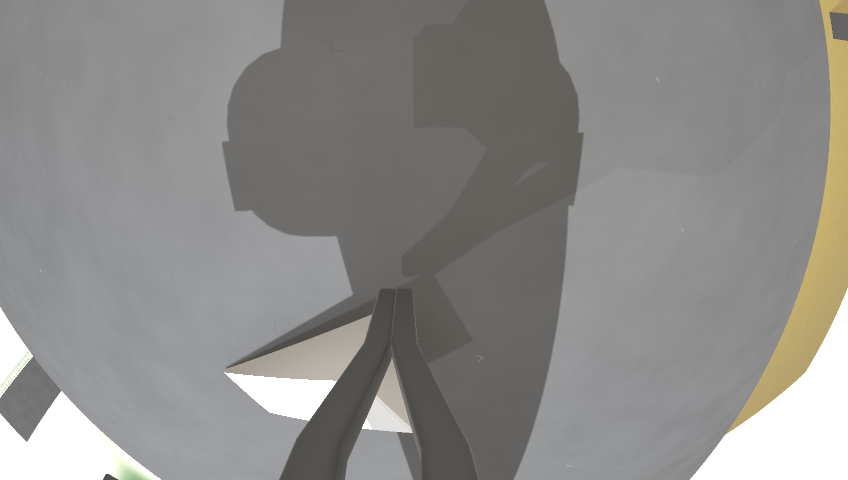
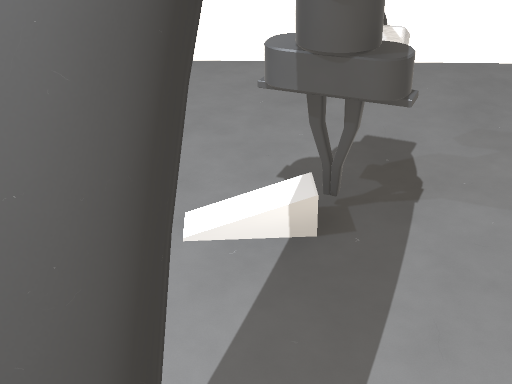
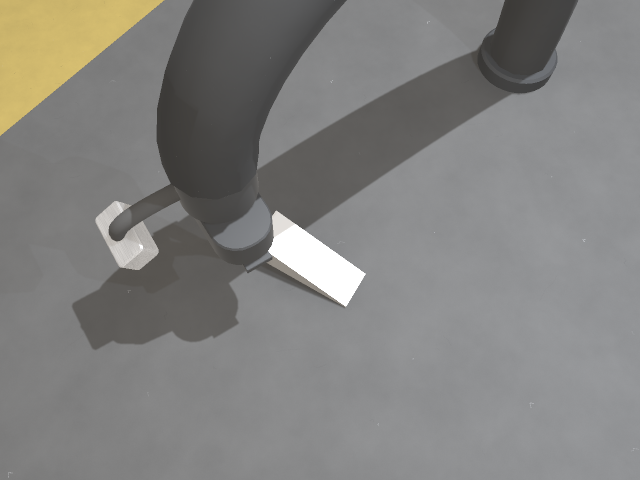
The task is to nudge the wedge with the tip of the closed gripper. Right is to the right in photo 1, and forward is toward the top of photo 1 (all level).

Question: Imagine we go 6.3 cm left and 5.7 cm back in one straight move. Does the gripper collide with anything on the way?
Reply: Yes
